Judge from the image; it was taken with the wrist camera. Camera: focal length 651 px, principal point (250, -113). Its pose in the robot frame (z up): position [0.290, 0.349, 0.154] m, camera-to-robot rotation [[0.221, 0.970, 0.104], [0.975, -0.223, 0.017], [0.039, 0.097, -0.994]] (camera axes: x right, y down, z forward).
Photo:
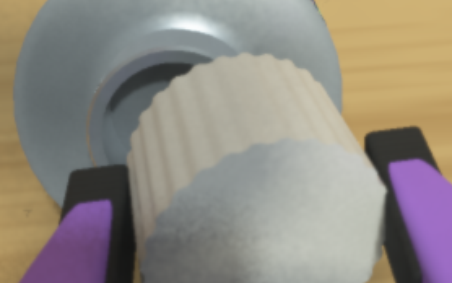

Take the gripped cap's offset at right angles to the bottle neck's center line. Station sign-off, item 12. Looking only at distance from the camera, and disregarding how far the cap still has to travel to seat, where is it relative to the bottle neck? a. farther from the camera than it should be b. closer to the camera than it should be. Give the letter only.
b

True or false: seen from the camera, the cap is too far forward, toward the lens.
True

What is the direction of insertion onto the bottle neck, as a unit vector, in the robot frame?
[0.00, 0.00, -1.00]

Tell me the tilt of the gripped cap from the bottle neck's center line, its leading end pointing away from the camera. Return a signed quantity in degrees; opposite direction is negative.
-10

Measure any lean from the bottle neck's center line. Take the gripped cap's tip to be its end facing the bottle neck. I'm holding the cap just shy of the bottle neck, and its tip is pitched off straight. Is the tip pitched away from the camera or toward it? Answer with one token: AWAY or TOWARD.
TOWARD

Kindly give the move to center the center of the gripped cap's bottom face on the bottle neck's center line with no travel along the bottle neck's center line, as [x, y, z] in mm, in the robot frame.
[-1.9, -10.3, 0.0]

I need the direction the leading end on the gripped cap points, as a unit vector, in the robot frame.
[-0.23, -0.17, -0.96]

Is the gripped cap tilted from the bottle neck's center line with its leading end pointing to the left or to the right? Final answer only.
Left

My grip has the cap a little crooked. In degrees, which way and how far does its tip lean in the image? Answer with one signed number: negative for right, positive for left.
13°

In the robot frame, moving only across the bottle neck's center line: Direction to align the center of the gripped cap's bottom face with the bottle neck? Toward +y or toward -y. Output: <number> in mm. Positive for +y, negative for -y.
-10.3

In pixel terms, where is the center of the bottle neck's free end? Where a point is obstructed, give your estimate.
(174, 132)

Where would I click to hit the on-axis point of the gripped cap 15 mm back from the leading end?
(259, 216)

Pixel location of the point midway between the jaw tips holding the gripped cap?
(250, 176)

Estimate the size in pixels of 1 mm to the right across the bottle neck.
5.8

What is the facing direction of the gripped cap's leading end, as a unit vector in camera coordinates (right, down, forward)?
[-0.25, -0.28, 0.92]

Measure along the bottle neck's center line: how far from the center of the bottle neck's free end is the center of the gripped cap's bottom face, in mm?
6.7 mm

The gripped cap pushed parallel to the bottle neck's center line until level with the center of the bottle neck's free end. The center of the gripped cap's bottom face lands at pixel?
(234, 129)

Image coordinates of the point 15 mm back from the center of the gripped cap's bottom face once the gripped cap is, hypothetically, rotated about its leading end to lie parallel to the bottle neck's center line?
(236, 200)
